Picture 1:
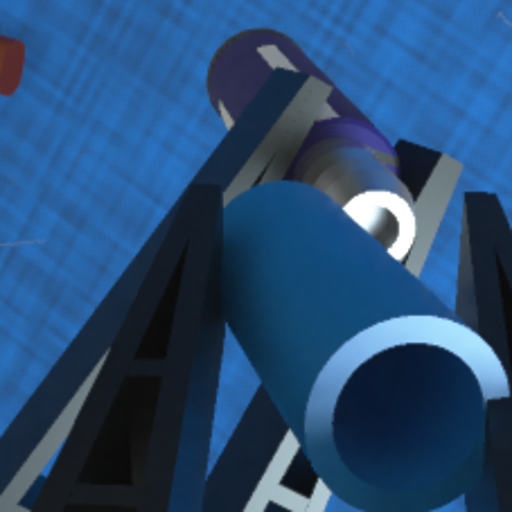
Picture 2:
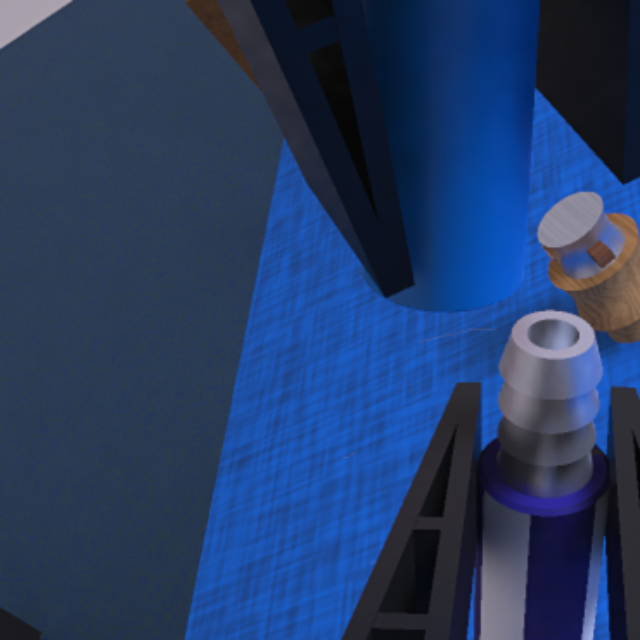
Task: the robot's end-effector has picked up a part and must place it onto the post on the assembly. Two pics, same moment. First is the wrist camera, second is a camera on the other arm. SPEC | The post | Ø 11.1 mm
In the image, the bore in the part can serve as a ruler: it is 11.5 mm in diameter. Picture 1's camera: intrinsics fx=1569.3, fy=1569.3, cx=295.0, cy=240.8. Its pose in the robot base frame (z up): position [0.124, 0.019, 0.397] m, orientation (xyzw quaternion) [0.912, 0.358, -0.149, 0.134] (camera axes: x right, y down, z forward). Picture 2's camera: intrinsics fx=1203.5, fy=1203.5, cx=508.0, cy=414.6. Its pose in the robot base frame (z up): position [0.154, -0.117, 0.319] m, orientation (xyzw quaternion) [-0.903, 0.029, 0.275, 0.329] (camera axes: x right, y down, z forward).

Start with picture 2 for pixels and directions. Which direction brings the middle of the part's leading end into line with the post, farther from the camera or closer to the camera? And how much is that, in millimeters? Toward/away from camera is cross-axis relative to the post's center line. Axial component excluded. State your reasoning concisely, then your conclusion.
Picture 2: leading end at (443, 272), post at (553, 334)
Picture 1: leading end at (279, 257), post at (374, 230)
Let g be the gap along the axis, d the offset away from picture 2's camera, and s the offset to the right in picture 2
s ≈ -11.2 mm
In picture 2 it looks 5.2 mm out along the axis: 0.82 g + 0.58 d + 0.03 s = 5.2
In picture 1 it looks -9.0 mm across the axis (right is positive): 0.92 d + 0.4 s = -9.0
Solving: g = 10.2 mm, d = -4.9 mm
Answer: 4.9 mm farther
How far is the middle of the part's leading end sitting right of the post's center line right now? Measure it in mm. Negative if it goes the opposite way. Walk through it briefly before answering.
Leading end at (443, 272), post at (553, 334)
Gap along the axis ≈ 10.4 mm
Pushed straight on, it lands at (443, 359)
Its miss has a component of 108.7 px left
Scale that way ≈ 9.72 px/mm
Offset = 108.7 / 9.72 = 11.2 mm
Answer: -11.2
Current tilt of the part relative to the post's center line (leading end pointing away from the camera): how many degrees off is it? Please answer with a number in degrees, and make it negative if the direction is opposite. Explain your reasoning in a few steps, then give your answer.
If it were straight, the part would be seen about 57° from end-on
It's seen about 61° from end-on
Its back end leans 61 - 57 = 4° farther from the camera, so its leading end points closer to the camera
Answer: -4
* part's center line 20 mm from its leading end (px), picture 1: (329, 319)
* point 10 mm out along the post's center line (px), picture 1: (398, 260)
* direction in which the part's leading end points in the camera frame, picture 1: [-0.23, -0.26, 0.94]
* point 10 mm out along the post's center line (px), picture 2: (558, 252)
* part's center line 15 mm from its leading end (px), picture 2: (445, 122)
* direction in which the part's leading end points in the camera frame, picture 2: [-0.04, 0.81, 0.58]
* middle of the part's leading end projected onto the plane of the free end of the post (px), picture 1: (261, 225)
